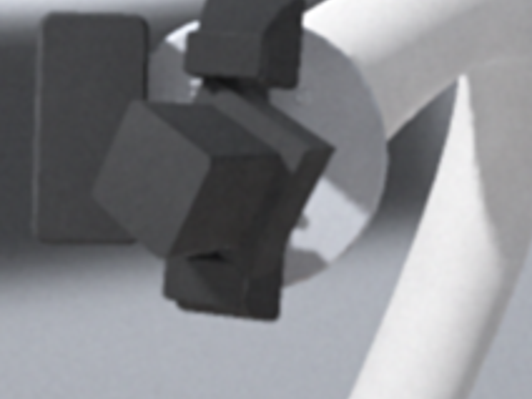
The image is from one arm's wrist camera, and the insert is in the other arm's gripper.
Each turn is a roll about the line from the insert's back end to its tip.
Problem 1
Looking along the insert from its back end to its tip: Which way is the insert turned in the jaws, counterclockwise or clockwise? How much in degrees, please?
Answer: counterclockwise, 26°
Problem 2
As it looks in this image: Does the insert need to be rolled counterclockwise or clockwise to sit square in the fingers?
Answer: counterclockwise
